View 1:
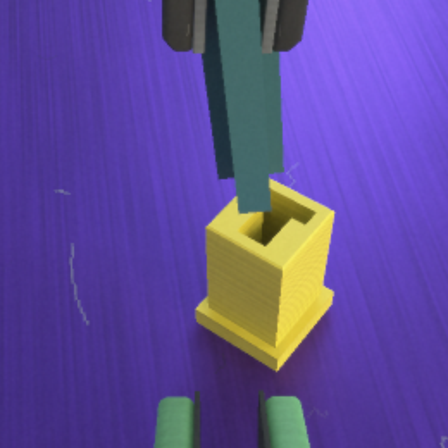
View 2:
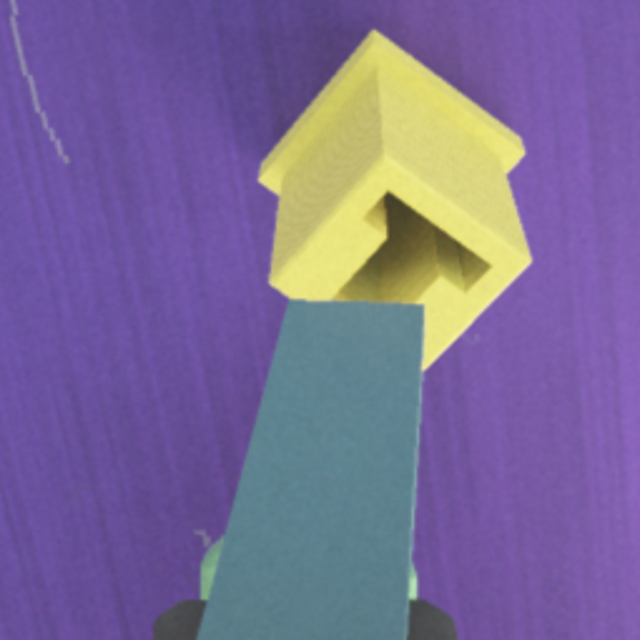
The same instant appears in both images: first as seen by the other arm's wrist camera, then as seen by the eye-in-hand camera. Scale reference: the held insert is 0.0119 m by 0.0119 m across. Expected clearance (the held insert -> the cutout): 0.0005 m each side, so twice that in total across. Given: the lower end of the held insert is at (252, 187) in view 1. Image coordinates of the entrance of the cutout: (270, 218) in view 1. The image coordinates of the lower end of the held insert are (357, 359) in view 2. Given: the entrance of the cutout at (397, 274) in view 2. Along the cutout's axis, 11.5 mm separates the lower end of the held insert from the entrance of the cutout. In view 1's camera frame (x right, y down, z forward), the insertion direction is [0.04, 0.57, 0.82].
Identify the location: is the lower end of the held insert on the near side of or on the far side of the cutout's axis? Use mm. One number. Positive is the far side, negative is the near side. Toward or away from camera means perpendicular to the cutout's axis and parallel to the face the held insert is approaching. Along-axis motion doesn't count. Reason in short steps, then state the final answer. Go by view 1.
View 1: tip at (252, 187), cutout at (270, 218)
View 2: tip at (357, 359), cutout at (397, 274)
Let g be the gap along the axis, d the offset away from view 1's camera, and s the offset to the right in view 1
s ≈ -3.6 mm
In view 1 it looks 5.2 mm out along the axis: 0.66 g + 0.75 d + 0.01 s = 5.2
In view 2 it looks 7.5 mm out along the axis: 0.46 g - 0.87 d + 0.16 s = 7.5
Solving: g = 11.5 mm, d = -3.2 mm
Answer: -3.2
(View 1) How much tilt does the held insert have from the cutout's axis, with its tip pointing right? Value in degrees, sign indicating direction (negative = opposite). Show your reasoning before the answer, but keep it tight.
Tip at (252, 187)
30 mm back along its center line: (240, 45)
If it were straight, that would be at (257, 44)
The difference has a component of 17.5 px left
At about 6.83 px/mm, that's 17.5 / 6.83 = 2.6 mm
Its rear end leans asin(2.6 / 30) = 5° that way, so its tip points right
Answer: +5
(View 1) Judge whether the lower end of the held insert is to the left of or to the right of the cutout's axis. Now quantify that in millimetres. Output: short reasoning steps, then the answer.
Tip at (252, 187), cutout at (270, 218)
Gap along the axis ≈ 11.5 mm
Pushed straight in, it lands at (250, 229)
Its miss has a component of 19.1 px left
Scale that way ≈ 5.26 px/mm
Offset = 19.1 / 5.26 = 3.6 mm
Answer: 3.6 mm left
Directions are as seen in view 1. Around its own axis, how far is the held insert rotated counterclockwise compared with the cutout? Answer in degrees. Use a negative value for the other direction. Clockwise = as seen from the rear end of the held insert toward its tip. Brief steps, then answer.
Across its tip, its midline runs from (219, 191) to (285, 183)
Matched to the cutout, that would run from (225, 175) to (280, 200)
So it's rolled about 40° counterclockwise
Answer: +40
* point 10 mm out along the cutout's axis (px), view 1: (272, 181)
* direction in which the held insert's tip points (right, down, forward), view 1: [0.12, 0.57, 0.81]
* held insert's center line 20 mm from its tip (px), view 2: (336, 496)
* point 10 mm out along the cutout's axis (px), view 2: (401, 325)
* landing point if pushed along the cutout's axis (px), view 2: (356, 298)
